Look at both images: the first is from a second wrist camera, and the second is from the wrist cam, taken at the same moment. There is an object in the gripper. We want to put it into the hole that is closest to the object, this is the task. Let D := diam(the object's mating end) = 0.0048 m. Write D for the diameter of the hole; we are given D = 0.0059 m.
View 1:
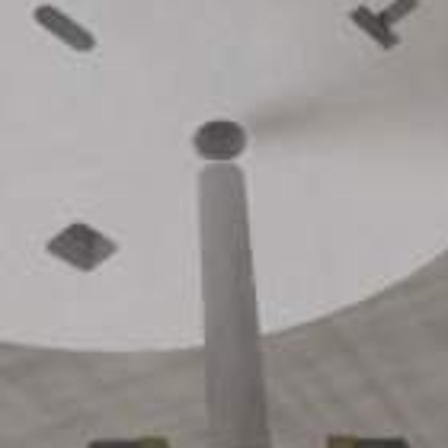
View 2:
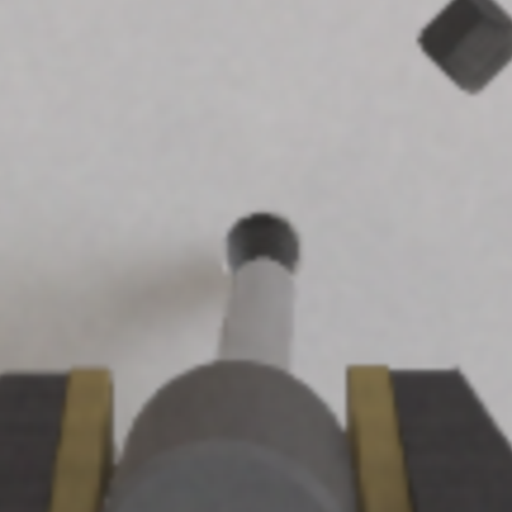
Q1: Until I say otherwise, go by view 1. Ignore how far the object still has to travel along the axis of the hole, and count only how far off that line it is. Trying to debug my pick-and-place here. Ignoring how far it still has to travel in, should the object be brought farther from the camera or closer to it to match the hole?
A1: Farther
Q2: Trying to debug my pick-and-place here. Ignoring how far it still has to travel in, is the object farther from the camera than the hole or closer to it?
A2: Closer
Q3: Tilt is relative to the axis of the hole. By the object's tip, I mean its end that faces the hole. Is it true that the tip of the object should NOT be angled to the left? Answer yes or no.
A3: yes
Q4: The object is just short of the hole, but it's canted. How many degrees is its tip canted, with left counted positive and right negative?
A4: +3.8°
